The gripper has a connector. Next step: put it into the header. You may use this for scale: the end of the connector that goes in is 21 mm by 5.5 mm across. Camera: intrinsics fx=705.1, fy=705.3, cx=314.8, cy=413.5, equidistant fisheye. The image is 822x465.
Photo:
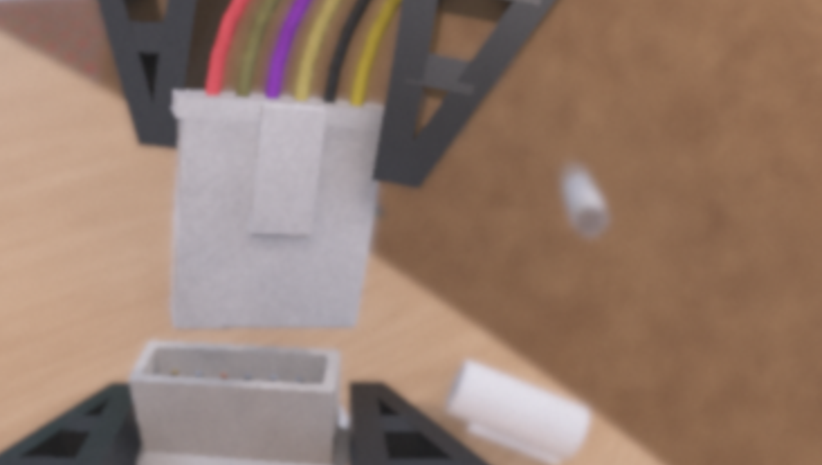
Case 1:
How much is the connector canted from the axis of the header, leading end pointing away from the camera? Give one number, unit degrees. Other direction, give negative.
-5.8

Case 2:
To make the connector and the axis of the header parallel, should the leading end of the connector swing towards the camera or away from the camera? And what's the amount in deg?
5.8 degrees away

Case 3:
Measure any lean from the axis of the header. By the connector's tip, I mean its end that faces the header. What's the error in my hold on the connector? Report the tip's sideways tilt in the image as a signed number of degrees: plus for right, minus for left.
-8.6°

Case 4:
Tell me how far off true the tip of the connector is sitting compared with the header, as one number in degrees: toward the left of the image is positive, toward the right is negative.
8.6°

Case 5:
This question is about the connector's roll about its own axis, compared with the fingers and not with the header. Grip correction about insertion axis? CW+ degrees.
+28.5°

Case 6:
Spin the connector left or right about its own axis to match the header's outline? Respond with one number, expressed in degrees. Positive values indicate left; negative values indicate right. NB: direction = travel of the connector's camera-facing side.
21.3

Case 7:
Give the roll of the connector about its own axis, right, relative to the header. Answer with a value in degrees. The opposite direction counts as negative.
21.3

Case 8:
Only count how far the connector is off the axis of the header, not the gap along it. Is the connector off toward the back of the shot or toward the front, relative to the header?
Toward the back

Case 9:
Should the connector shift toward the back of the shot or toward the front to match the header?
Toward the front
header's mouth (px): (234, 364)
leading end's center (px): (263, 318)
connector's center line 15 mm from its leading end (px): (275, 191)
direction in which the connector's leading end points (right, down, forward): [-0.12, 0.84, 0.53]
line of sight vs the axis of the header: 55.3 degrees
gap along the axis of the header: 5 mm
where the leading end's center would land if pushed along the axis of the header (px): (265, 353)
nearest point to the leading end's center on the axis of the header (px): (231, 329)
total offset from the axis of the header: 4 mm
